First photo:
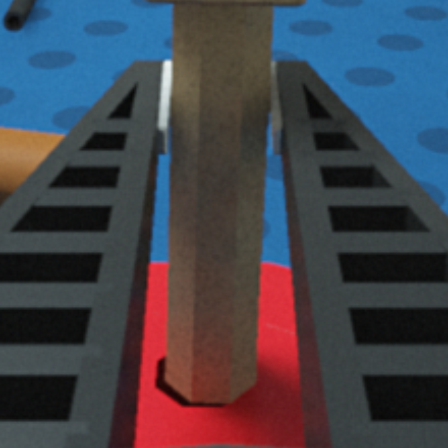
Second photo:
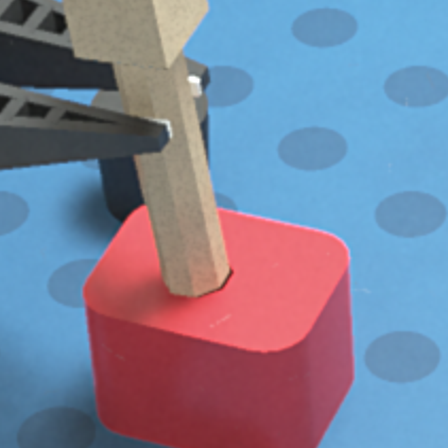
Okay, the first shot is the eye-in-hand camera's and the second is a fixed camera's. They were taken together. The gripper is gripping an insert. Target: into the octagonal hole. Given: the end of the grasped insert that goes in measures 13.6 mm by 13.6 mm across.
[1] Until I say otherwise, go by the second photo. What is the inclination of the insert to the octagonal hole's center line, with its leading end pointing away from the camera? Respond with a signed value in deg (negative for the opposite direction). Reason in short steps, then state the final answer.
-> If it were straight, the insert would be seen about 49° from end-on
It's seen about 50° from end-on
Its upper end leans 50 - 49 = 1° further from the camera, so its leading end points nearer to the camera
Answer: -1

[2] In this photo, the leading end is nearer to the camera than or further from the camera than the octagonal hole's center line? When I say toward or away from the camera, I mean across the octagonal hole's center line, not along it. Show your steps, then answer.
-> The second photo: leading end at (196, 274), octagonal hole at (198, 273)
The first photo: leading end at (210, 367), octagonal hole at (203, 373)
Let g be the gap along the axis, d the offset away from the second photo's camera, and s the offset to the right in the second photo
s ≈ -0.4 mm
In the second photo it looks -0.1 mm out along the axis: 0.76 g + 0.65 d = -0.1
In the first photo it looks 0.7 mm out along the axis: 0.8 g - 0.27 d + 0.54 s = 0.7
Solving: g = 0.8 mm, d = -1.1 mm
Answer: nearer

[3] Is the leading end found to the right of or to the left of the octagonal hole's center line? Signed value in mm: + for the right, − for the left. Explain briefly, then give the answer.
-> Leading end at (196, 274), octagonal hole at (198, 273)
Gap along the axis ≈ 0.9 mm
Pushed straight in, it lands at (196, 277)
Its miss has a component of 2.0 px to the left
Scale that way ≈ 4.66 px/mm
Offset = 2.0 / 4.66 = 0.4 mm
Answer: -0.4

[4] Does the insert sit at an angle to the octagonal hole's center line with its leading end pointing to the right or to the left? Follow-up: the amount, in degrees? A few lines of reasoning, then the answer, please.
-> Leading end at (196, 274)
50 mm back along its center line: (155, 91)
If it were straight, that would be at (179, 91)
The difference has a component of 23.3 px to the left
At about 4.9 px/mm, that's 23.3 / 4.9 = 4.8 mm
Its upper end leans asin(4.8 / 50) = 6° that way, so its leading end points to the right
Answer: right, 6°
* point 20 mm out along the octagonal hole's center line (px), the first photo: (202, 253)
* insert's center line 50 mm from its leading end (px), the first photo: (220, 71)
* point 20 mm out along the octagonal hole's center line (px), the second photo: (191, 202)
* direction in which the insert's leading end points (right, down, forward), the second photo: [0.10, 0.80, 0.60]
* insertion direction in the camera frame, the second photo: [0.00, 0.80, 0.60]
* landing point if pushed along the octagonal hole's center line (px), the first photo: (210, 372)

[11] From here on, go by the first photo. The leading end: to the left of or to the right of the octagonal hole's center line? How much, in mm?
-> right, 1.2 mm

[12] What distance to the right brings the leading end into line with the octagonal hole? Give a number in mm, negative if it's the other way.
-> -1.2

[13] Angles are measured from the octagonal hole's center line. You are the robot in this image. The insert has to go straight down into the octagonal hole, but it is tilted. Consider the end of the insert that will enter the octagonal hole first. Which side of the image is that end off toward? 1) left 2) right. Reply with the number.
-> 1

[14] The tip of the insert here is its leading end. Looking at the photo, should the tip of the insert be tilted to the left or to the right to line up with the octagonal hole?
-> To the right.
